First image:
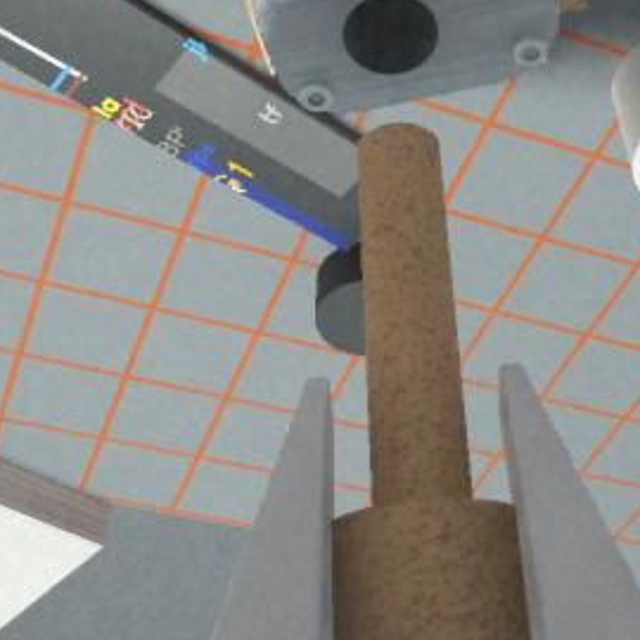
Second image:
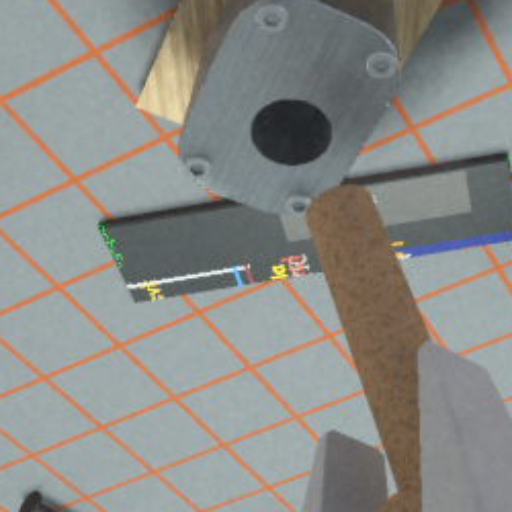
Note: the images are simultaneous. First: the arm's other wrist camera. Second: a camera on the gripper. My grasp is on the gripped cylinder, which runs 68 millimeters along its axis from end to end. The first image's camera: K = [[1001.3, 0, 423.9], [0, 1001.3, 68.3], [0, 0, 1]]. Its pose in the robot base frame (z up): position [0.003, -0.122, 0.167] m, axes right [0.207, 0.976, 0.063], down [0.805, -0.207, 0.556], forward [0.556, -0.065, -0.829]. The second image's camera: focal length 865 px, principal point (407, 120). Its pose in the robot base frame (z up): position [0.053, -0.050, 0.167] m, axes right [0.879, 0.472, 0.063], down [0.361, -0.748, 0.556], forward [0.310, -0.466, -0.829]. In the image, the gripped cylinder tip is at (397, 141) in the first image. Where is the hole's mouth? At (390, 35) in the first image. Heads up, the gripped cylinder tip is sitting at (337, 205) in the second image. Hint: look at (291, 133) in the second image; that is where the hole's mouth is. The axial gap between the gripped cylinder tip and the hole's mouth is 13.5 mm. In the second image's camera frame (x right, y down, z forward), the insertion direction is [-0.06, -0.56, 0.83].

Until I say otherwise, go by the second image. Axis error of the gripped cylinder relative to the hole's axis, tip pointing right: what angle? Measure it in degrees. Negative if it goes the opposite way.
-17

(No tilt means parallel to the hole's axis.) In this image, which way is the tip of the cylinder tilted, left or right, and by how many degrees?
Left, 17 degrees

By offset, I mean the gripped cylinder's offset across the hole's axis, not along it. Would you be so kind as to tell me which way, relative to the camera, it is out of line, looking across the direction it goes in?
Away from the camera

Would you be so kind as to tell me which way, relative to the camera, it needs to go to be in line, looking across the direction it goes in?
Toward the camera

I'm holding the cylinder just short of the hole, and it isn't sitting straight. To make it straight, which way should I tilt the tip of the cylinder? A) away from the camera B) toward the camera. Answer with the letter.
A

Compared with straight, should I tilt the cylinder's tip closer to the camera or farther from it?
Farther from the camera.
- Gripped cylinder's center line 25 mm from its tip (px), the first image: (408, 299)
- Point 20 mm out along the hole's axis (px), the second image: (285, 202)
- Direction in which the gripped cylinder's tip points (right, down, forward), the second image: [-0.34, -0.69, 0.64]
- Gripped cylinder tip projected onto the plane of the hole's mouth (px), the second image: (337, 159)
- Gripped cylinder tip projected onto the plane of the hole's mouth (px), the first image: (394, 90)

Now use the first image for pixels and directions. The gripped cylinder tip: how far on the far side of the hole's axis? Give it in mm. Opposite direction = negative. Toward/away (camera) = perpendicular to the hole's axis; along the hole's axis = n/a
+10.5
